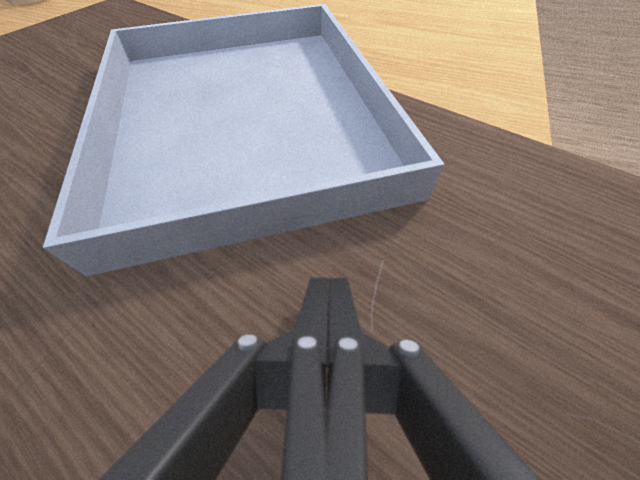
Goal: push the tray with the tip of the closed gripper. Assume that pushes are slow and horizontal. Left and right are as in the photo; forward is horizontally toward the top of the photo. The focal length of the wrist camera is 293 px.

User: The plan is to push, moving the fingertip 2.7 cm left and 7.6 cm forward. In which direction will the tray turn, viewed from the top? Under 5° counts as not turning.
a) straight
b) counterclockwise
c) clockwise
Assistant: a

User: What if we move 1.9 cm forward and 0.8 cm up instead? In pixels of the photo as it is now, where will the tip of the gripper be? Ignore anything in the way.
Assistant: (328, 245)

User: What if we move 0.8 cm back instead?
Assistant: (328, 313)
